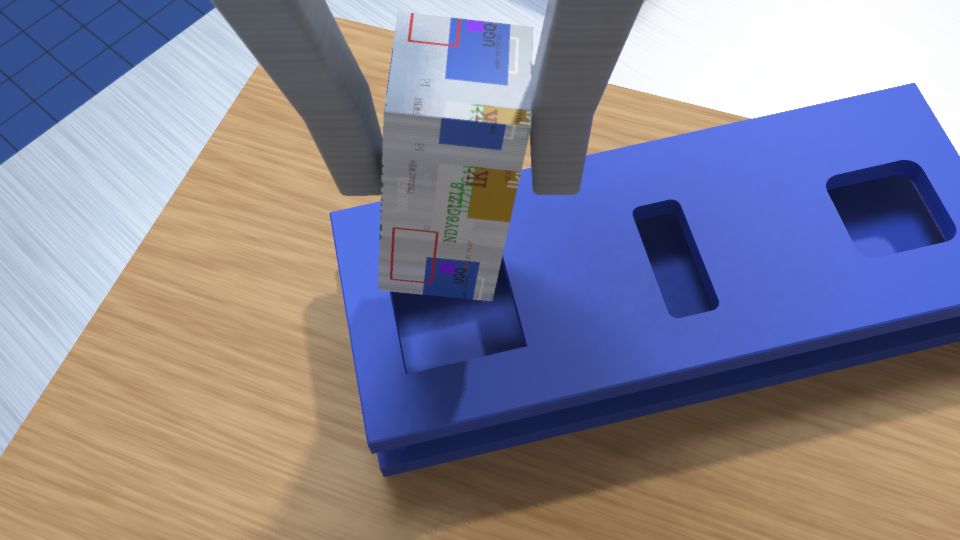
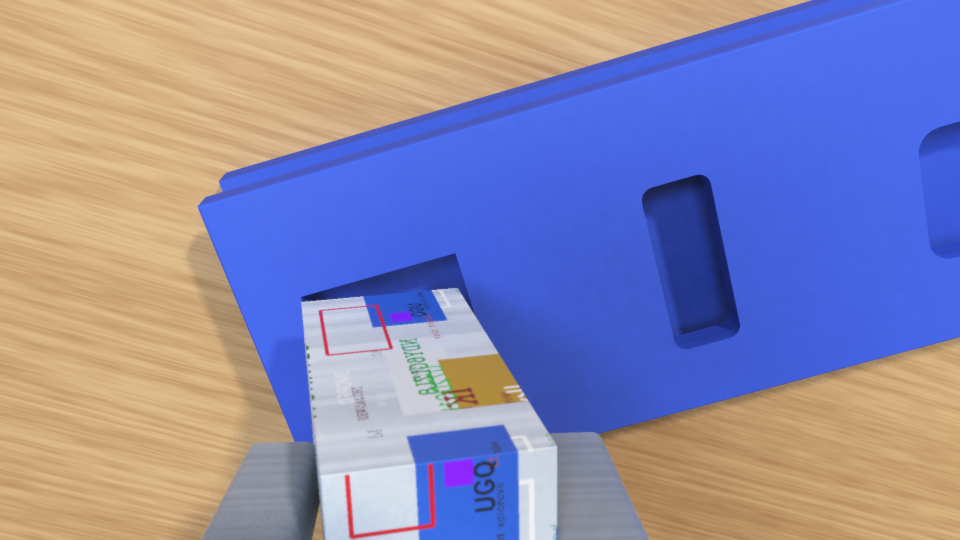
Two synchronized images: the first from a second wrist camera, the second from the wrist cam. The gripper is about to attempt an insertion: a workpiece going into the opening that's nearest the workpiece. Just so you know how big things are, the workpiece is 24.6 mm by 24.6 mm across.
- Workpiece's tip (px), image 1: [439, 249]
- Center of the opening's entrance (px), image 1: [454, 306]
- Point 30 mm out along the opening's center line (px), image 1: [440, 238]
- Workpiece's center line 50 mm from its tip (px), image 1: [459, 89]
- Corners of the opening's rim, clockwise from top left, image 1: [385, 269], [499, 243], [527, 346], [405, 374]
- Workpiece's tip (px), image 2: [384, 367]
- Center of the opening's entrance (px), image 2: [402, 345]
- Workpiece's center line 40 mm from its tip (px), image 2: [423, 491]
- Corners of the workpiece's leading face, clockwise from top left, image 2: [301, 301], [457, 287], [462, 427], [313, 445]
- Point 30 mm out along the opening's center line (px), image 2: [394, 430]
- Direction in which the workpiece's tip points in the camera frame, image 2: [-0.21, -0.28, 0.94]
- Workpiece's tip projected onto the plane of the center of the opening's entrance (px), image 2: [390, 321]
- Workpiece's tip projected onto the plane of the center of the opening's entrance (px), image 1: [447, 289]
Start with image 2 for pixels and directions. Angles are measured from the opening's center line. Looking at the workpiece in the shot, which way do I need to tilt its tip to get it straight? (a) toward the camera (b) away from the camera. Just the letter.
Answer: a
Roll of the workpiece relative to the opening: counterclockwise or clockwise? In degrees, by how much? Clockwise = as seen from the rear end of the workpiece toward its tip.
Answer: Clockwise, 15°
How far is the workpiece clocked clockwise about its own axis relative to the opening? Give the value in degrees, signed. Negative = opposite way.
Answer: 15
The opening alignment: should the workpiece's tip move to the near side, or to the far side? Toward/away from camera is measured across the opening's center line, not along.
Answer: Far side
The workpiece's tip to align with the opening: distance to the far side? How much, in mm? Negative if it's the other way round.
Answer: 4.5
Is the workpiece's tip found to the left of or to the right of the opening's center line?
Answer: Left
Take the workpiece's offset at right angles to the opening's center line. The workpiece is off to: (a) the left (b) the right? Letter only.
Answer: a
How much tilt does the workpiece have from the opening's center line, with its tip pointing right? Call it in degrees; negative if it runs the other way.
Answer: -10
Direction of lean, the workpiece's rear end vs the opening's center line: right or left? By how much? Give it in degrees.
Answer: Right, 10°
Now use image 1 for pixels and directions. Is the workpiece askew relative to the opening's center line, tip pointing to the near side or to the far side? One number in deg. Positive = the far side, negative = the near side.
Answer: -1
